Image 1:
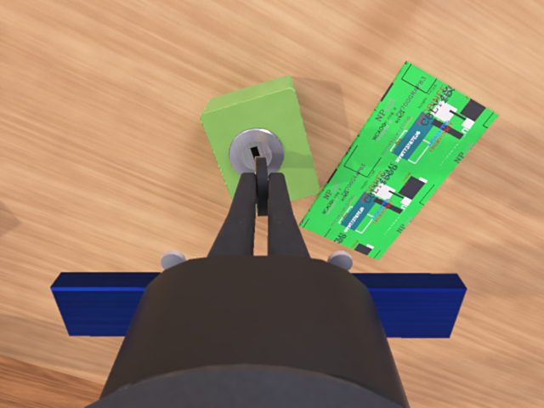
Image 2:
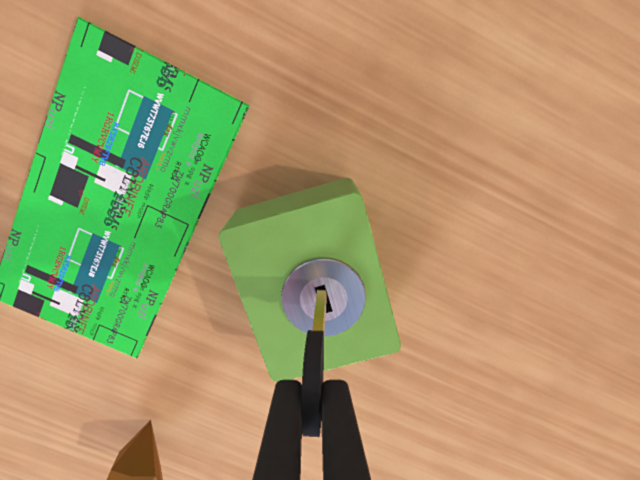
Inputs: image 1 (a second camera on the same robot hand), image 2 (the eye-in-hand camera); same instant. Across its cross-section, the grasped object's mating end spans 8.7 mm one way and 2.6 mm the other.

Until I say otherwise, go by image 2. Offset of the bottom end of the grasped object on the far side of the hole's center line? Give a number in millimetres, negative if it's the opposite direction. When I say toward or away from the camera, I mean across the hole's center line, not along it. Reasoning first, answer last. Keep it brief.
Image 2: tip at (322, 297), hole at (323, 299)
Image 1: tip at (257, 161), hole at (256, 156)
Let g be the gap along the axis, d the offset away from image 2's camera, and s the offset to the right in image 2
s ≈ -0.5 mm
In image 2 it looks -0.6 mm out along the axis: 0.42 g + 0.91 d = -0.6
In image 1 it looks 2.5 mm out along the axis: 0.38 g - 0.91 d + 0.14 s = 2.5
Solving: g = 2.5 mm, d = -1.8 mm
=> -1.8

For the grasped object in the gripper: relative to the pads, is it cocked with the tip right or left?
Right

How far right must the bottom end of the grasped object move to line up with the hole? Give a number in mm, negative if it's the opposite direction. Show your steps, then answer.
Tip at (322, 297), hole at (323, 299)
Gap along the axis ≈ 2.5 mm
Pushed straight in, it lands at (321, 294)
Its miss has a component of 1.5 px left
Scale that way ≈ 3.23 px/mm
Offset = 1.5 / 3.23 = 0.5 mm
=> 0.5

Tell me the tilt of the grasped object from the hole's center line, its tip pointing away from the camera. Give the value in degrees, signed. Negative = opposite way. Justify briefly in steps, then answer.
Tip at (322, 297)
30 mm back along its center line: (315, 364)
If it were straight, that would be at (324, 350)
The difference has a component of 14.4 px away from the camera
At about 3.67 px/mm, that's 14.4 / 3.67 = 3.9 mm
Its rear end leans asin(3.9 / 30) = 7° that way, so its tip points towards the camera
=> -7

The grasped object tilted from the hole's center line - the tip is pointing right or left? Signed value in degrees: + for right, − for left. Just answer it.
5

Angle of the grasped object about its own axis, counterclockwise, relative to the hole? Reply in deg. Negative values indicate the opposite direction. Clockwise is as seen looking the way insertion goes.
-16

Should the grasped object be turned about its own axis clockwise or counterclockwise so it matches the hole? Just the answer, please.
Counterclockwise
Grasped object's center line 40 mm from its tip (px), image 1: (262, 190)
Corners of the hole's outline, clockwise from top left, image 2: (314, 287), (324, 284), (332, 311), (322, 314)
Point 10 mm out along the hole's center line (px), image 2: (324, 314)
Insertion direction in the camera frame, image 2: [0.00, -0.29, 0.96]
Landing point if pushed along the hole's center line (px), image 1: (257, 159)
